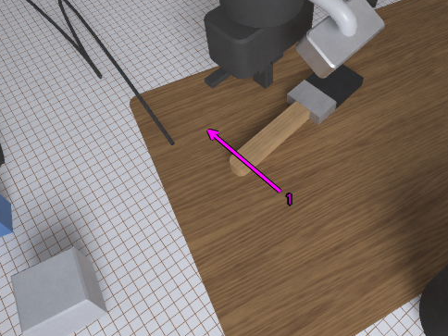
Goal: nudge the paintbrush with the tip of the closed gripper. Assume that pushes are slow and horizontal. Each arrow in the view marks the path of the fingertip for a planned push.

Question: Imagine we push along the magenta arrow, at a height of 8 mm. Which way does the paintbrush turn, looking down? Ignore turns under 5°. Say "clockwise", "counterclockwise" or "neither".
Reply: clockwise
